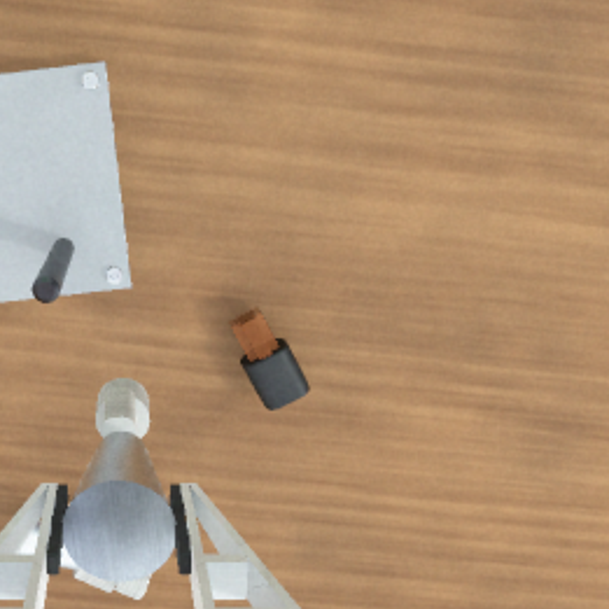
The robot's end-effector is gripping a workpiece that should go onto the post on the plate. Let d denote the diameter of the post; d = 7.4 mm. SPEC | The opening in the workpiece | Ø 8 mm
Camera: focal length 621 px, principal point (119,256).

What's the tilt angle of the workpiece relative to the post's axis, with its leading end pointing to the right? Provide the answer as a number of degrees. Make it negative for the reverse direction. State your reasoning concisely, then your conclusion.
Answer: Leading end at (123,401)
50 mm back along its center line: (119,526)
If it were straight, that would be at (125,524)
The difference has a component of 5.3 px to the left
At about 5.55 px/mm, that's 5.3 / 5.55 = 1.0 mm
Its rear end leans asin(1.0 / 50) = 1° that way, so its leading end points to the right
Answer: 1

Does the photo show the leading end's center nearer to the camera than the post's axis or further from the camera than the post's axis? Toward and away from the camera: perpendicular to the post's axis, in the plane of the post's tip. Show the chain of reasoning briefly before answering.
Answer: Leading end at (123,401), post at (45,291)
Gap along the axis ≈ 6.4 mm
Pushed straight on, it lands at (123,390)
Its miss has a component of 86.9 px further from the camera
Scale that way ≈ 3.59 px/mm
Offset = 86.9 / 3.59 = 24.2 mm
Answer: Further
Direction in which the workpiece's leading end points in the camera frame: [0.02, -0.22, 0.97]
